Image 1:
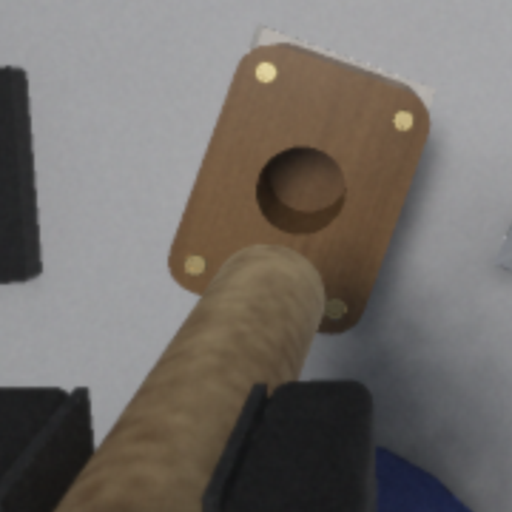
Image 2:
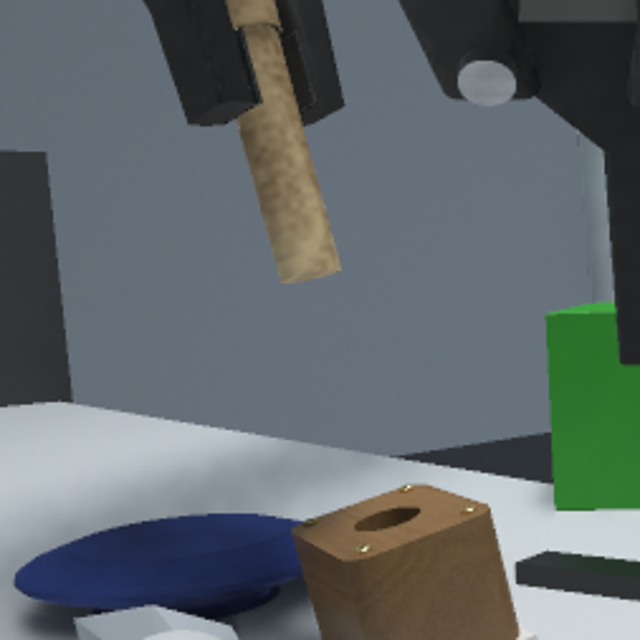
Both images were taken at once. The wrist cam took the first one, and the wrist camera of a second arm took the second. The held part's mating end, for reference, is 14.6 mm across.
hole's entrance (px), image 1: [301, 190]
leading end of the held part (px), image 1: [268, 297]
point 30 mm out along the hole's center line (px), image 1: [288, 220]
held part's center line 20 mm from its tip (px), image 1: [230, 372]
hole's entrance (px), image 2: [387, 518]
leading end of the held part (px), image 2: [311, 275]
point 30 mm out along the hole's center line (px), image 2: [356, 403]
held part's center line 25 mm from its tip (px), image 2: [283, 172]
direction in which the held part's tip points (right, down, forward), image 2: [0.25, 0.97, 0.06]
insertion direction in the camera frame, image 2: [0.21, 0.95, 0.24]
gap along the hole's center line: 62.0 mm
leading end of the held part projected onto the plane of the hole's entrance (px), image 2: [376, 518]
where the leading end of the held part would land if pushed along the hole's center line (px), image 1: [301, 211]

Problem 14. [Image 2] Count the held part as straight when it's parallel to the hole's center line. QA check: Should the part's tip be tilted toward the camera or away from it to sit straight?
The tip should be tilted 10° away from the camera.

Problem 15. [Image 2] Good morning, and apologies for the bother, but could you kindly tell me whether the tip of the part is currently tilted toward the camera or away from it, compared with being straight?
Toward

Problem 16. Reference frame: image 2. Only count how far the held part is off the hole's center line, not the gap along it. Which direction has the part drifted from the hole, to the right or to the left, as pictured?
It has drifted to the left.

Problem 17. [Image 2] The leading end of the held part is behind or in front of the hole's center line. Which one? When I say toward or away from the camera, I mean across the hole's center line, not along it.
behind

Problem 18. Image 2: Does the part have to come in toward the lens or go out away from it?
in

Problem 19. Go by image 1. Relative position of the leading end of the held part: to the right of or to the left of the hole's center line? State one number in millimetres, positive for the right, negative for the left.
0.0

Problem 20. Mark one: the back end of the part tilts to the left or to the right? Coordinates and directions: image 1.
left

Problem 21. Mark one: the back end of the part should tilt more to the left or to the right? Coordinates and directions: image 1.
right
